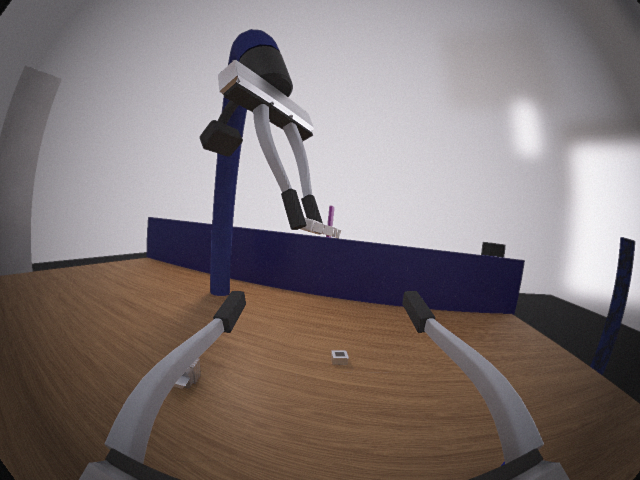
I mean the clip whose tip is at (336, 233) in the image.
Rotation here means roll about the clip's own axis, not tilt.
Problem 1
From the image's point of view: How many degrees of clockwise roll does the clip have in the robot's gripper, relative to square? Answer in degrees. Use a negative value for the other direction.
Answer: 7
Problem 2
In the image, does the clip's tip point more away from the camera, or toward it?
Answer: Toward
